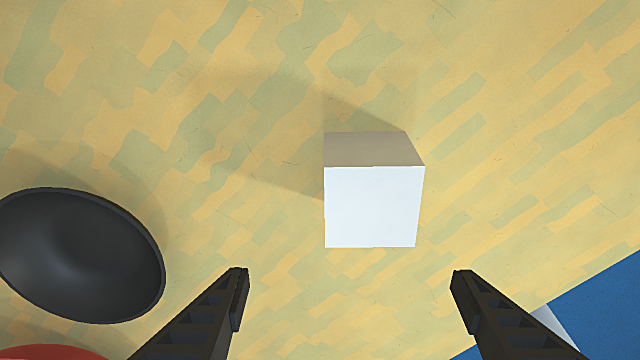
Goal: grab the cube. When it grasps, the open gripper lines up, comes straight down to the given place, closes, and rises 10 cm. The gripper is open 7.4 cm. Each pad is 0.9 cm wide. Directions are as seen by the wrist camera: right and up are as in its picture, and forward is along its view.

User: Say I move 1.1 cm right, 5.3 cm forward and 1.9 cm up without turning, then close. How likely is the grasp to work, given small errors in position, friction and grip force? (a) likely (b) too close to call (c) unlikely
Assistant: b

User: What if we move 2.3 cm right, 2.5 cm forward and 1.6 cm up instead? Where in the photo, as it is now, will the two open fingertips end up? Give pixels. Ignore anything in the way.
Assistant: (313, 225) and (482, 227)

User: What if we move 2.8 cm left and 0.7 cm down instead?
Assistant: (172, 295) and (373, 297)
